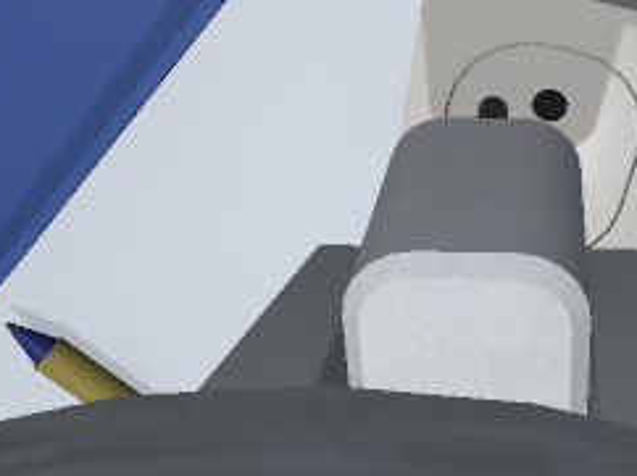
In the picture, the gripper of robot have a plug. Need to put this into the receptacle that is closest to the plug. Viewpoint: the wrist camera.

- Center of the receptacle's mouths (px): (536, 158)
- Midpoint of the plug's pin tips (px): (494, 167)
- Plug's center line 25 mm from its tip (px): (484, 249)
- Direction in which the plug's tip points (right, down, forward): [0.03, -0.48, 0.88]
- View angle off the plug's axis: 25°
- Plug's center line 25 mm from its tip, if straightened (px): (476, 262)
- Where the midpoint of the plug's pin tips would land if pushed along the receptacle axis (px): (497, 148)
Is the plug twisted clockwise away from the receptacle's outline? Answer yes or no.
No
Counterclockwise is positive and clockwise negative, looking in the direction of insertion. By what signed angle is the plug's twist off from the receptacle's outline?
+12°
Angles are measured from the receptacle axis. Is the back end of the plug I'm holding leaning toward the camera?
Yes.
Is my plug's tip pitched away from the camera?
Yes.
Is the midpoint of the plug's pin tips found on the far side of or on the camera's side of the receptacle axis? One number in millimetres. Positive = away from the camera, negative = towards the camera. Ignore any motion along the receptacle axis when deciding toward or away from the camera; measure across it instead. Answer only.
-0.7
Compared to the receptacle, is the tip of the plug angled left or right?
Left.
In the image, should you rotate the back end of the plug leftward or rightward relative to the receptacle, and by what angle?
Leftward, 2°
